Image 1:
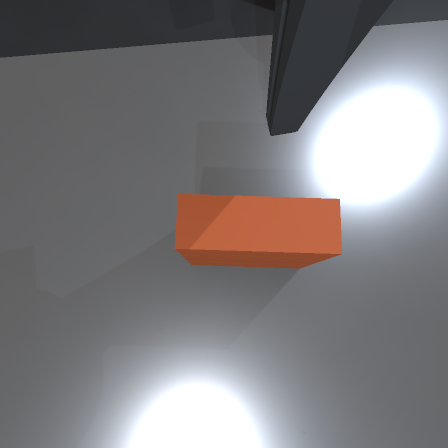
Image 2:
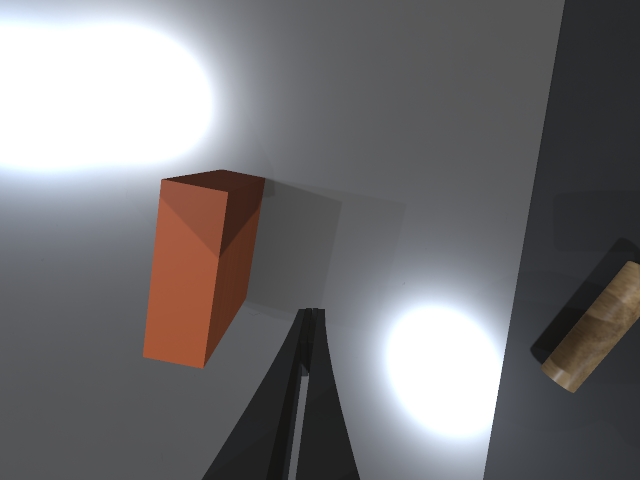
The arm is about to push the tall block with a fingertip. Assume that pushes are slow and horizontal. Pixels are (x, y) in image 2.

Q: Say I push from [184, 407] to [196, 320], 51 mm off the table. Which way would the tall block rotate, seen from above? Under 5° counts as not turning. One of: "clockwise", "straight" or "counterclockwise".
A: straight
